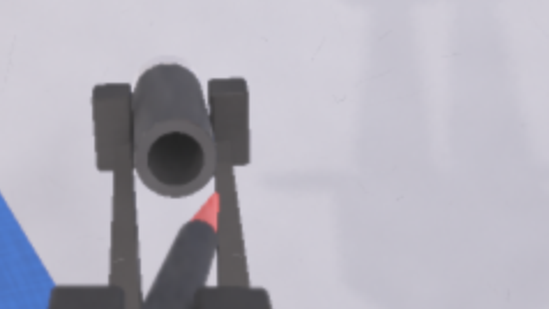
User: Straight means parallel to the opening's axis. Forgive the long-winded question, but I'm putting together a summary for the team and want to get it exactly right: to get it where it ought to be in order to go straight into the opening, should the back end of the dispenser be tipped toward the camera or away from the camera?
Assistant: Away
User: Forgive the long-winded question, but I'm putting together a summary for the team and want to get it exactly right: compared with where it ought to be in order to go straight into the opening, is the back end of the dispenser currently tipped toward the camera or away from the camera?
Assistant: Toward
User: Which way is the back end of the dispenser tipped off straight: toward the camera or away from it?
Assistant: The back end is tipped toward the camera.
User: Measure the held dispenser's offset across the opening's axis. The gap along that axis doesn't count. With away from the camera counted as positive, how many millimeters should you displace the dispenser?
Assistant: -6.7 mm
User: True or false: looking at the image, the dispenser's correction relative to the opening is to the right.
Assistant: False
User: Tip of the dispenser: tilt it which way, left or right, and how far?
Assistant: 6° to the left
